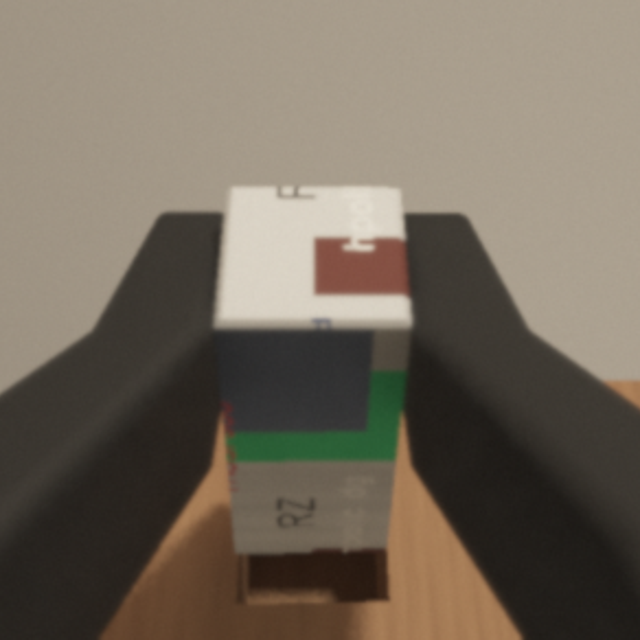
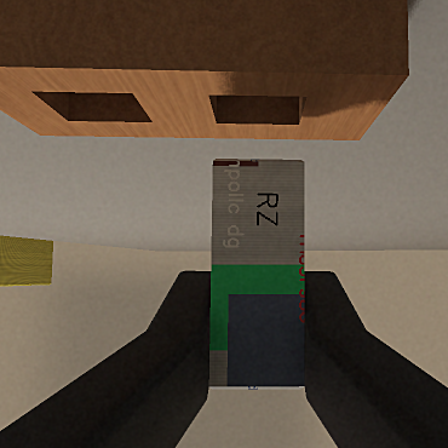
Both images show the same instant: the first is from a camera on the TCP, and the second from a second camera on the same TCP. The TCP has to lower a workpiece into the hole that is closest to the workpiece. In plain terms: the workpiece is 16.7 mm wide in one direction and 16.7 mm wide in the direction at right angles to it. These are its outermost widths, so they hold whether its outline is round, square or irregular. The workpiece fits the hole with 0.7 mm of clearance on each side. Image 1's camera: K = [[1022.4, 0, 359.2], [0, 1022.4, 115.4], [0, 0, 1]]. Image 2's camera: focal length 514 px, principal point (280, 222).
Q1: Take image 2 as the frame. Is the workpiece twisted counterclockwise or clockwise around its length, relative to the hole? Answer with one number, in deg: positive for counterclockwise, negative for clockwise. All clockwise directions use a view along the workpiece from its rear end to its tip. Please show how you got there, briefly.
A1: Across its tip, its midline runs from (219, 167) to (298, 168)
Matched to the hole, that would run from (219, 167) to (298, 168)
So it's rolled about 0°
Final answer: 0
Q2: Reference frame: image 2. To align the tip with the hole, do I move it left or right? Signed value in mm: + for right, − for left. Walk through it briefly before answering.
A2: Tip at (258, 167), hole at (257, 111)
Gap along the axis ≈ 11.8 mm
Pushed straight in, it lands at (259, 110)
Its miss has a component of 1.3 px right
Scale that way ≈ 4.96 px/mm
Offset = 1.3 / 4.96 = 0.3 mm
Final answer: -0.3
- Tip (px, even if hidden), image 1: (311, 484)
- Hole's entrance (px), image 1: (313, 528)
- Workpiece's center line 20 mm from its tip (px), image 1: (312, 385)
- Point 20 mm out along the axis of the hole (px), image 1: (314, 441)
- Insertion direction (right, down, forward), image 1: [-0.03, 0.75, 0.65]
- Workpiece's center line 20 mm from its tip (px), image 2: (257, 268)
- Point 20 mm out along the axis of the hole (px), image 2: (257, 209)
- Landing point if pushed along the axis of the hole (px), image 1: (311, 533)
